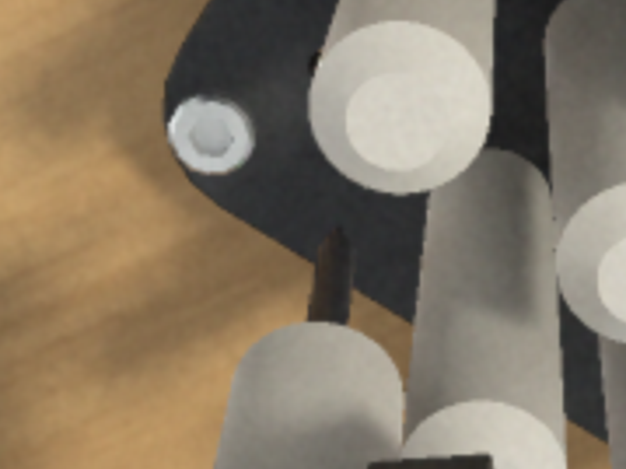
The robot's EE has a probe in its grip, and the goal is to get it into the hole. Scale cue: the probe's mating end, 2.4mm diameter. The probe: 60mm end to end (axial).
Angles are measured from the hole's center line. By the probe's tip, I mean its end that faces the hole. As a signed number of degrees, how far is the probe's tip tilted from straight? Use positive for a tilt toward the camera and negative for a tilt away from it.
+4°
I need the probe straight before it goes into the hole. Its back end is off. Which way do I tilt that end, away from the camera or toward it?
Toward the camera.
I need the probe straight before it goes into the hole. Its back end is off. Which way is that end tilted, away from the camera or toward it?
Away from the camera.
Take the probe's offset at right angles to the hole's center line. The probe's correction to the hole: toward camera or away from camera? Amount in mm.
Toward camera, 1 mm.
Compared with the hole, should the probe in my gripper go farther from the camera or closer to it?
It should go closer to the camera.
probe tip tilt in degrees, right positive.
-3
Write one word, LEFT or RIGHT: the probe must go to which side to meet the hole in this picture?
LEFT
